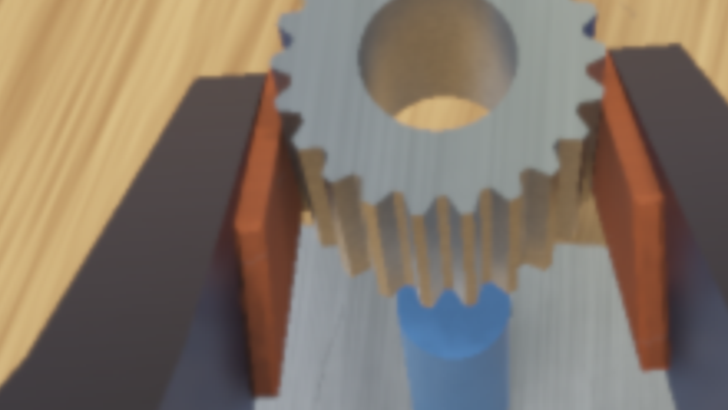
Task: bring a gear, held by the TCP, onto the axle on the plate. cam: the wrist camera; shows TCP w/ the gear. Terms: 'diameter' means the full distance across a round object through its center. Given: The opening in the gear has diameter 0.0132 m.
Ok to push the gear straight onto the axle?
Yes. It's lined up and straight, so slide it straight on.
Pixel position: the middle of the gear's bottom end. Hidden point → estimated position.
(444, 162)
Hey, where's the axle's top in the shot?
(453, 301)
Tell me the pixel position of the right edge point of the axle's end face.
(510, 297)
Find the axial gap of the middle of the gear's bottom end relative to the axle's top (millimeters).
40 mm
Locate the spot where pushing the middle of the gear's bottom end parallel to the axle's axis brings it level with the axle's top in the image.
(454, 301)
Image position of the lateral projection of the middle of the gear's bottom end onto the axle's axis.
(443, 162)
